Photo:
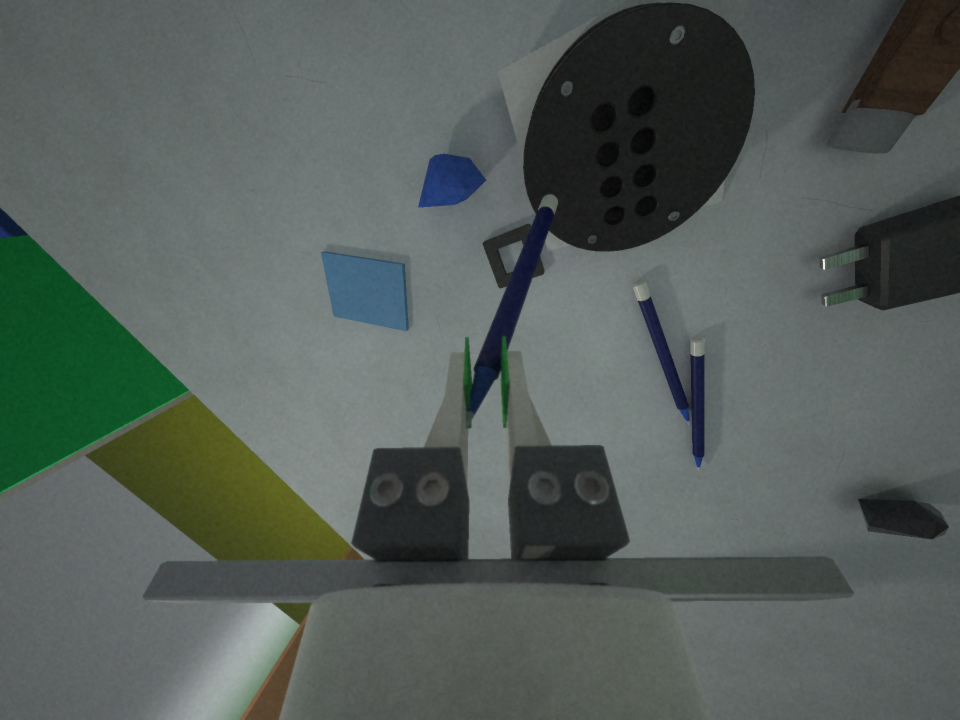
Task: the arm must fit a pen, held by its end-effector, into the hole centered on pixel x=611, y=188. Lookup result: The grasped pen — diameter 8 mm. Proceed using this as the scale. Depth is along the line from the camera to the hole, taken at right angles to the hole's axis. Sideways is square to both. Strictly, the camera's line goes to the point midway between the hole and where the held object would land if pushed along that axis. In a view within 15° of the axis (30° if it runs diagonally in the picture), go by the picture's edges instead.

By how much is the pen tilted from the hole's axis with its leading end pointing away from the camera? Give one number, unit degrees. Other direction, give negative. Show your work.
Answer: Leading end at [550, 201]
50 mm back along its center line: [527, 262]
If it were straight, that would be at [547, 255]
The difference has a component of 3.6 px further from the camera
At about 2.29 px/mm, that's 3.6 / 2.29 = 1.6 mm
Its tail end leans asin(1.6 / 50) = 2° that way, so its leading end points nearer to the camera
Answer: -2

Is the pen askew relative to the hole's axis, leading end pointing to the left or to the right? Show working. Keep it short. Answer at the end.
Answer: Leading end at [550, 201]
50 mm back along its center line: [527, 262]
If it were straight, that would be at [547, 255]
The difference has a component of 22.1 px to the left
At about 2.58 px/mm, that's 22.1 / 2.58 = 8.6 mm
Its tail end leans asin(8.6 / 50) = 10° that way, so its leading end points to the right
Answer: right
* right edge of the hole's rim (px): [622, 185]
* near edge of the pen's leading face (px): [548, 195]
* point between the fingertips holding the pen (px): [485, 361]
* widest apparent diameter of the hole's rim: 23 px
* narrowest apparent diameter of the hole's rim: 18 px
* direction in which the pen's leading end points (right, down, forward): [0.31, -0.77, 0.55]
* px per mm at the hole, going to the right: 2.3
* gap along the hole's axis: 12.1 mm
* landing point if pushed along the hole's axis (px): [550, 192]
